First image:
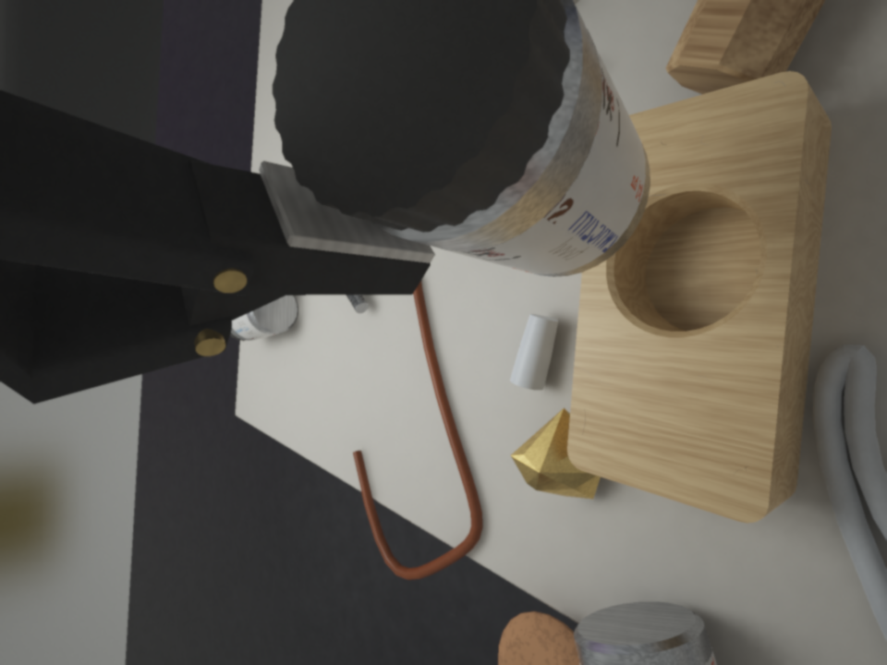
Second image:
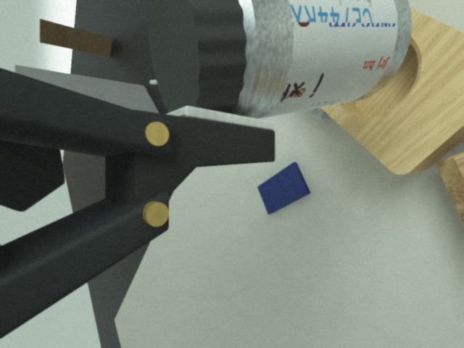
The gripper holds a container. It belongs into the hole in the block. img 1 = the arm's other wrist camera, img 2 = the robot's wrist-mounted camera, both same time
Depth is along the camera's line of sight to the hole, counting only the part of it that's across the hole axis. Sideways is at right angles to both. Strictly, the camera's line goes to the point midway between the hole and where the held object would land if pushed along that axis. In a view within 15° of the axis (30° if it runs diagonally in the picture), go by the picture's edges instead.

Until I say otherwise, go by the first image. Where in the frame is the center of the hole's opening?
(676, 261)
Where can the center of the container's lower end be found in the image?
(562, 194)
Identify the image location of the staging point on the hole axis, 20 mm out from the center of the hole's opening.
(648, 251)
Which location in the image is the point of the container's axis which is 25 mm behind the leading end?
(528, 167)
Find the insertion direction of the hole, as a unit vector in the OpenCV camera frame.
[0.74, 0.04, 0.67]
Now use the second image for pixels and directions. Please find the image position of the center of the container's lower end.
(355, 43)
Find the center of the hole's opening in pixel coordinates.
(369, 76)
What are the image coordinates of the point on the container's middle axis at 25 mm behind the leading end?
(309, 45)
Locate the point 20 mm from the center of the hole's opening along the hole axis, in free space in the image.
(352, 69)
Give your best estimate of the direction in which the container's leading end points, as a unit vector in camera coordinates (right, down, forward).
[0.87, -0.24, 0.43]
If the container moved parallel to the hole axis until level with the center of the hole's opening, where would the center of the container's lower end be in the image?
(400, 68)
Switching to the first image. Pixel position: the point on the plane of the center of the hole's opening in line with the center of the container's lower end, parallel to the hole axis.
(647, 228)
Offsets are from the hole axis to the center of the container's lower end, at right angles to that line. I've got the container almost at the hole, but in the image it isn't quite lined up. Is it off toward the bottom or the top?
top
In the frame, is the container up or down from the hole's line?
It's up from the line in the frame.
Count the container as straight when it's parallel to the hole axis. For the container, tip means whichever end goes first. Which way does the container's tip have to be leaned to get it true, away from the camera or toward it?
Toward
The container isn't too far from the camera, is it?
Yes, it is.
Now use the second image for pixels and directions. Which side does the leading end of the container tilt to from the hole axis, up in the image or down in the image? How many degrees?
17° up
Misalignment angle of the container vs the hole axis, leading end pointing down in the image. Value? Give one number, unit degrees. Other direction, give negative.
-17
